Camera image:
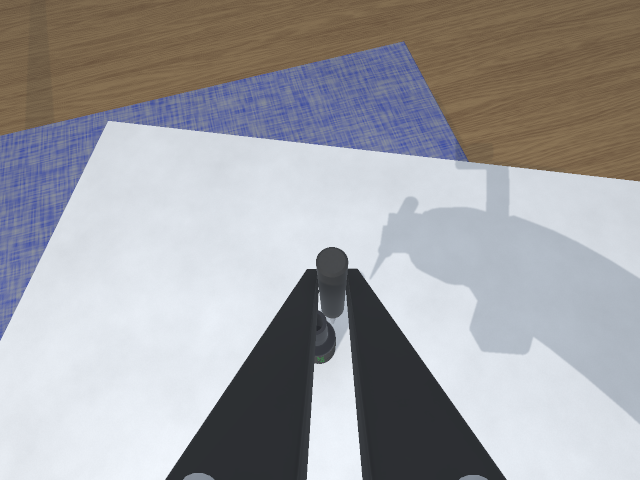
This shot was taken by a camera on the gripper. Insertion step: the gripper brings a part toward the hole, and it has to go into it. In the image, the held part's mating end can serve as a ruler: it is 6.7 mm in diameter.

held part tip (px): [332, 322]
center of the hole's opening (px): [313, 322]
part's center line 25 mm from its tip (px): [332, 312]
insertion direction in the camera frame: [0.03, 0.41, 0.91]
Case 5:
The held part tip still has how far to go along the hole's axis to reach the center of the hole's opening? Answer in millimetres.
Unclear when looking along the axis: about 0 to 5 mm. A look from the side would settle it.
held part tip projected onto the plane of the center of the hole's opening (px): [332, 323]
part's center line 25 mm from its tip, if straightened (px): [332, 312]
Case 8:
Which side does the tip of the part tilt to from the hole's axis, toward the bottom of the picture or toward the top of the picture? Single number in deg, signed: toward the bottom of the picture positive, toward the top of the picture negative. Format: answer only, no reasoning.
0
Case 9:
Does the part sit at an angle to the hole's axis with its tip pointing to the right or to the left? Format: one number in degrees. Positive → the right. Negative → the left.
0
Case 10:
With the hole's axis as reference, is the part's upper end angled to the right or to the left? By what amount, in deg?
0 deg
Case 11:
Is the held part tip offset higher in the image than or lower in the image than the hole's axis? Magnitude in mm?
0.8 mm lower
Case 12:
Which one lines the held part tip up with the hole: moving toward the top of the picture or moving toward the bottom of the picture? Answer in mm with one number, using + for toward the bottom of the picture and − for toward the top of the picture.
-0.8
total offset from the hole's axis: 10.9 mm
